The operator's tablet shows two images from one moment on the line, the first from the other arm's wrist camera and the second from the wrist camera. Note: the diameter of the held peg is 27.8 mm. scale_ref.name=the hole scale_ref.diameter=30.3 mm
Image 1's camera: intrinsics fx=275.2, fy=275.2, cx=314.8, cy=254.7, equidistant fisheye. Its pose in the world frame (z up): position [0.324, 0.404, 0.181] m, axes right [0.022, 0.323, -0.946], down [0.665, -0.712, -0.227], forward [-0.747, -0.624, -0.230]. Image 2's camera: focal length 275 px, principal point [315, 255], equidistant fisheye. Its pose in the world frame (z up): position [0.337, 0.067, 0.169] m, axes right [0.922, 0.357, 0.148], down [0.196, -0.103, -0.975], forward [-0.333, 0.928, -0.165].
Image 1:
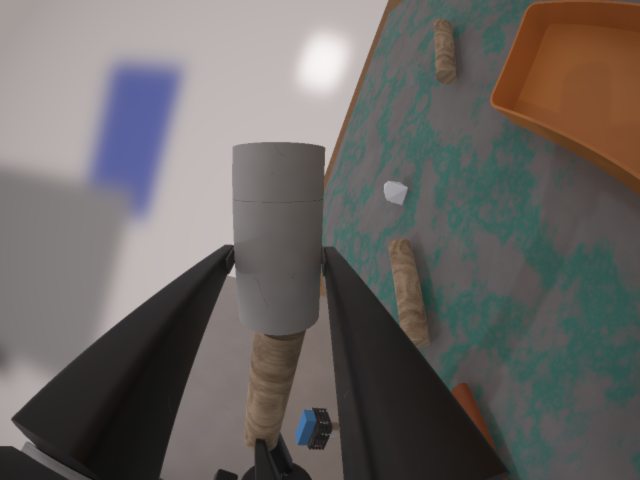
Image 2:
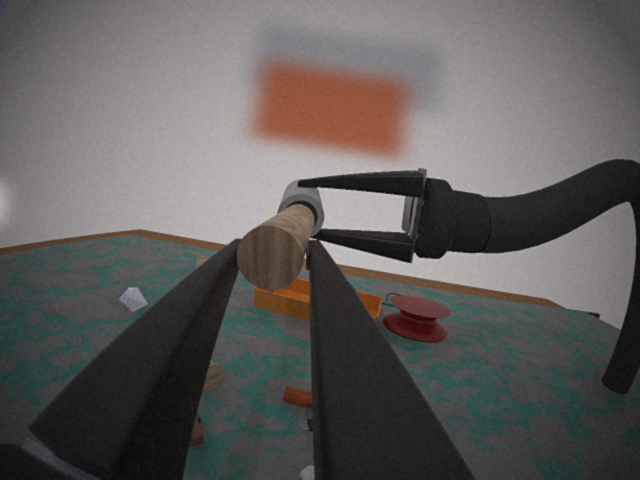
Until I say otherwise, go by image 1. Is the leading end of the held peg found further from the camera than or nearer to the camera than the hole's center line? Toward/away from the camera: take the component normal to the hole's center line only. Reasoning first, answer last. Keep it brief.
Image 1: tip at [280, 324], hole at [279, 313]
Image 2: tip at [297, 220], hole at [300, 217]
Let g be the gap along the axis, d the offset away from image 1's camera, and s the offset to the right in image 1
s ≈ 0.9 mm
In image 1 it looks 6.2 mm out along the axis: 0.87 g - 0.49 d = 6.2
In image 2 it looks -2.3 mm across the axis (right is positive): -1.0 d - 0.07 s = -2.3
Solving: g = 8.4 mm, d = 2.2 mm
=> Further
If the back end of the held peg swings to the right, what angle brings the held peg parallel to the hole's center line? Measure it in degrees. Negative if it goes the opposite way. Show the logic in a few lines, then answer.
Tip at [280, 324]
50 mm back along its center line: [270, 384]
If it were straight, that would be at [283, 389]
The difference has a component of 13.3 px to the left
At about 1.56 px/mm, that's 13.3 / 1.56 = 8.5 mm
Its back end leans asin(8.5 / 50) = 10° that way, so its tip points to the right
=> 10
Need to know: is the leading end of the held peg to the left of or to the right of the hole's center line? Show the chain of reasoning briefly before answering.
Tip at [280, 324], hole at [279, 313]
Gap along the axis ≈ 8.3 mm
Pushed straight in, it lands at [280, 311]
Its miss has a component of 1.6 px to the right
Scale that way ≈ 1.9 px/mm
Offset = 1.6 / 1.9 = 0.8 mm
=> Right
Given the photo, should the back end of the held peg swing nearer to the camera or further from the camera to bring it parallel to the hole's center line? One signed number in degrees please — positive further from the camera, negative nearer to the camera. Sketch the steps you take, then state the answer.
Tip at [280, 324]
50 mm back along its center line: [270, 384]
If it were straight, that would be at [283, 389]
The difference has a component of 4.8 px further from the camera
At about 1.05 px/mm, that's 4.8 / 1.05 = 4.6 mm
Its back end leans asin(4.6 / 50) = 5° that way, so its tip points nearer to the camera
=> -5
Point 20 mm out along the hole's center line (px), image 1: [280, 344]
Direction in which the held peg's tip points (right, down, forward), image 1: [0.21, -0.91, -0.35]
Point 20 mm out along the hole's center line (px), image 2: [300, 224]
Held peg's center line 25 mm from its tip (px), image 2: [294, 224]
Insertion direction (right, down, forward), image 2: [-0.04, -0.42, 0.91]
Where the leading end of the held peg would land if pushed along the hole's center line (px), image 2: [298, 217]
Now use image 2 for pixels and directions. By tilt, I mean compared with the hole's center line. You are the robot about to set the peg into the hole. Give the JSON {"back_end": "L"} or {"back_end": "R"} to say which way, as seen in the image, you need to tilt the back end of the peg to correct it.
{"back_end": "R"}
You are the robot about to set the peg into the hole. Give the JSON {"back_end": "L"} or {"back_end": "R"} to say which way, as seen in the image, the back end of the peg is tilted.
{"back_end": "L"}
